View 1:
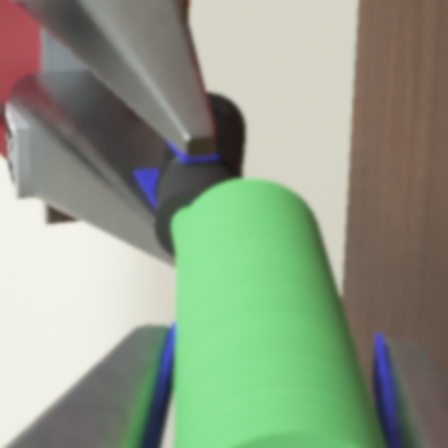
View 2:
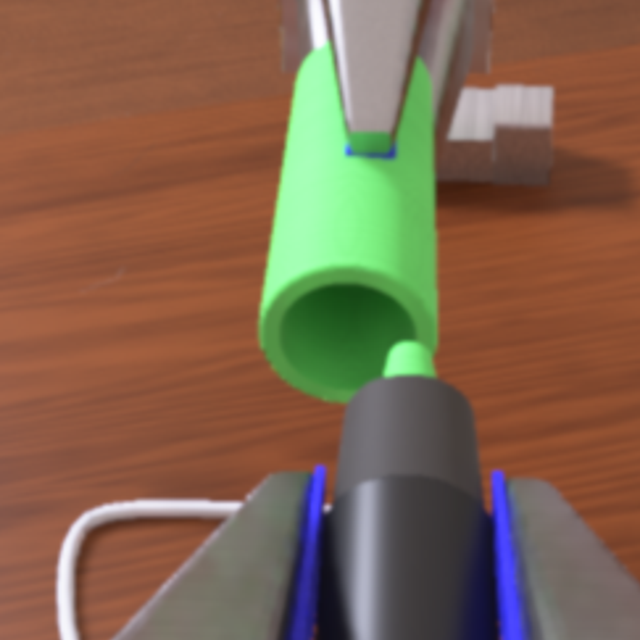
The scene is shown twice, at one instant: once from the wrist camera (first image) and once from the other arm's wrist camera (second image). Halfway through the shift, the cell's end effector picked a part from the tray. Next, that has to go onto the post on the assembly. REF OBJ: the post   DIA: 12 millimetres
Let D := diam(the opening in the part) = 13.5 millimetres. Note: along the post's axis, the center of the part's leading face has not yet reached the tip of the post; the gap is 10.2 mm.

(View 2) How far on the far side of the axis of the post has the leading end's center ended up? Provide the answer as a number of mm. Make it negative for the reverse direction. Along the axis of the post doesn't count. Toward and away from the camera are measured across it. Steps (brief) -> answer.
View 2: leading end at [347, 338], post at [410, 357]
View 1: leading end at [249, 245], post at [189, 251]
Let g be the gap along the axis, d the offset away from view 2's camera, and s the offset to the right in view 2
s ≈ -5.8 mm
In view 2 it looks 1.7 mm out along the axis: 0.7 g - 0.71 d - 0.02 s = 1.7
In view 1 it looks 6.9 mm across the axis (right is positive): 0.99 d + 0.15 s = 6.9
Solving: g = 10.2 mm, d = 7.8 mm
So: 7.8
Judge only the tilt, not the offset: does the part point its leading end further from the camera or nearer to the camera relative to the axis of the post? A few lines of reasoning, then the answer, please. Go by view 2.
Leading end at [347, 338]
30 mm back along its center line: [358, 171]
If it were straight, that would be at [359, 155]
The difference has a component of 14.9 px further from the camera
At about 6.92 px/mm, that's 14.9 / 6.92 = 2.2 mm
Its rear end leans asin(2.2 / 30) = 4° that way, so its leading end points nearer to the camera
So: Nearer
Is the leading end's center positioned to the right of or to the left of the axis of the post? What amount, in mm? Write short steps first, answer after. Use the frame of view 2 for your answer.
Leading end at [347, 338], post at [410, 357]
Gap along the axis ≈ 10.2 mm
Pushed straight on, it lands at [342, 416]
Its miss has a component of 65.1 px to the left
Scale that way ≈ 11.21 px/mm
Offset = 65.1 / 11.21 = 5.8 mm
So: Left, 5.8 mm
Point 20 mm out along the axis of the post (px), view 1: [178, 331]
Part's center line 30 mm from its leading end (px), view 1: [269, 390]
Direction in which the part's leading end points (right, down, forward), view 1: [-0.05, -0.25, 0.97]
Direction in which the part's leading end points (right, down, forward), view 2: [-0.06, 0.52, -0.85]
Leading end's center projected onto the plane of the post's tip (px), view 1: [250, 210]
